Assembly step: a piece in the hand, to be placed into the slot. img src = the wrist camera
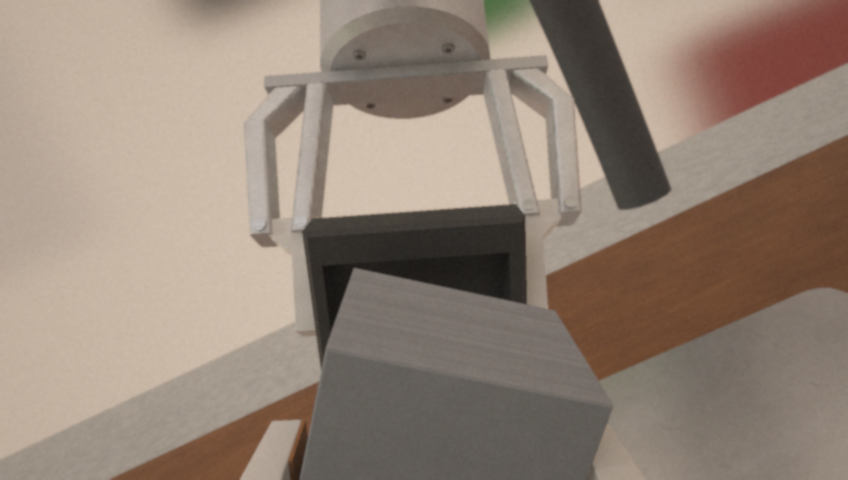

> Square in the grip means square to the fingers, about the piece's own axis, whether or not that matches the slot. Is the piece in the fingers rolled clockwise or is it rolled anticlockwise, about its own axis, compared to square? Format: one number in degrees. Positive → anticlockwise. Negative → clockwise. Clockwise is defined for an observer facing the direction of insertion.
-16
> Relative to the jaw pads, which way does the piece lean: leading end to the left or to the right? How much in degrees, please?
0°
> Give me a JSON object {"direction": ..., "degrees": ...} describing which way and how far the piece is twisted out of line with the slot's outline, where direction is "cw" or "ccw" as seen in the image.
{"direction": "cw", "degrees": 17}
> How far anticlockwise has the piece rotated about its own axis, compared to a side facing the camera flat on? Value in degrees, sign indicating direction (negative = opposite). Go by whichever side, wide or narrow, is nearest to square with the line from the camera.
-16
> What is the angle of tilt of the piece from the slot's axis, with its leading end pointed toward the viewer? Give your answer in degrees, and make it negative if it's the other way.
0
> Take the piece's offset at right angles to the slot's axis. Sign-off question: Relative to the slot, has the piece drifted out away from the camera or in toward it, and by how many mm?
In toward the camera, 1 mm
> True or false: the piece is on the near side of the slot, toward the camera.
True
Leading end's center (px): [432, 379]
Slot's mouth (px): [422, 344]
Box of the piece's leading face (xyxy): [317, 267, 554, 477]
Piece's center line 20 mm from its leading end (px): [434, 421]
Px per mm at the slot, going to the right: 3.1
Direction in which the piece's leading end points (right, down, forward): [-0.01, -0.27, 0.96]
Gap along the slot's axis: 2.4 cm
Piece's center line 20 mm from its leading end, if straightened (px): [434, 421]
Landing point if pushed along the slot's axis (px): [430, 341]
